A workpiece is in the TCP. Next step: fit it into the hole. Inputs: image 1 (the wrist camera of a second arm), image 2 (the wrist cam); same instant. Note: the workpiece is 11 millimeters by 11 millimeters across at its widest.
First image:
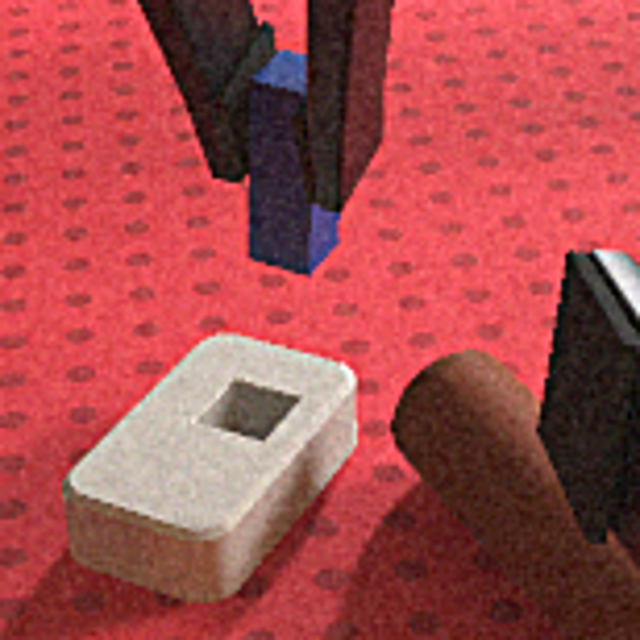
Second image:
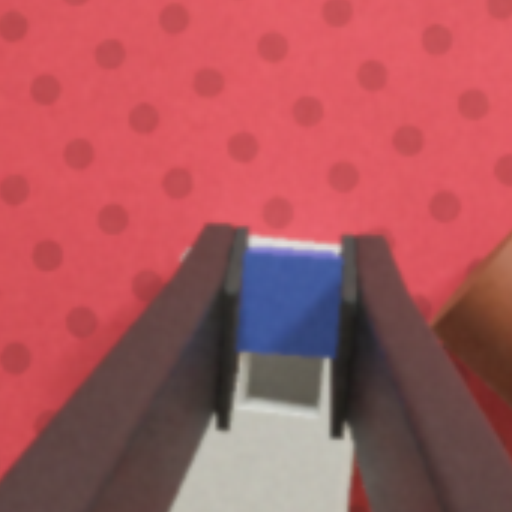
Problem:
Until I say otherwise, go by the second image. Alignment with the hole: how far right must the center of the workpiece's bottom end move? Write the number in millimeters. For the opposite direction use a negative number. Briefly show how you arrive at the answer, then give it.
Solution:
Tip at (291, 288), hole at (281, 369)
Gap along the axis ≈ 23.0 mm
Pushed straight in, it lands at (304, 280)
Its miss has a component of 21.8 px right
Scale that way ≈ 6.44 px/mm
Offset = 21.8 / 6.44 = 3.4 mm
Final answer: -3.4
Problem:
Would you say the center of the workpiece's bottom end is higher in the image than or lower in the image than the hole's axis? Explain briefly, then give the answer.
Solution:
Tip at (291, 288), hole at (281, 369)
Gap along the axis ≈ 23.0 mm
Pushed straight in, it lands at (304, 280)
Its miss has a component of 88.7 px up in the image
Scale that way ≈ 6.59 px/mm
Offset = 88.7 / 6.59 = 13.5 mm
Final answer: higher
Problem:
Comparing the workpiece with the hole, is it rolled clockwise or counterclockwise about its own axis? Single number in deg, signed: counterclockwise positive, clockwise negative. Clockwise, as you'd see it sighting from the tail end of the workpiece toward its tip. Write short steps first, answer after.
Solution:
Across its tip, its midline runs from (251, 285) to (331, 291)
Matched to the hole, that would run from (251, 283) to (330, 292)
So it's rolled about 2° counterclockwise
Final answer: +2
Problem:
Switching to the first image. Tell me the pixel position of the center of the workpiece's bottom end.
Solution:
(292, 251)
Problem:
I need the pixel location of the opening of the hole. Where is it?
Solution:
(248, 409)
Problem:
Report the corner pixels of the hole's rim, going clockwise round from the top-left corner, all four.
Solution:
(233, 379), (300, 398), (263, 440), (194, 420)
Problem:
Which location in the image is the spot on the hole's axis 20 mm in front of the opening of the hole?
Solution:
(241, 306)
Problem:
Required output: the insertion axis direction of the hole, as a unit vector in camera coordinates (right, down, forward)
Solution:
[0.08, 0.91, 0.40]
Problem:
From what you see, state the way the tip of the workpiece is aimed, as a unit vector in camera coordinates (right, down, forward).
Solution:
[0.01, 0.90, 0.44]
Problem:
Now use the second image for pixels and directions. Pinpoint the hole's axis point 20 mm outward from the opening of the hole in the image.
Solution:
(268, 385)
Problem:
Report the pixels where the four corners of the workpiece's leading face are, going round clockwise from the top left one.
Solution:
(254, 244), (334, 250), (327, 331), (247, 325)
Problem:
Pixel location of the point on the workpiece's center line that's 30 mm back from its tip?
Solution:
(290, 303)
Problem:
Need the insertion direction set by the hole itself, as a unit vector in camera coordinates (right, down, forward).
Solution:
[0.04, 0.11, 0.99]
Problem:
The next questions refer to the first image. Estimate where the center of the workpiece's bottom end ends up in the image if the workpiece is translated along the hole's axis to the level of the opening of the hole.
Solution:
(298, 367)
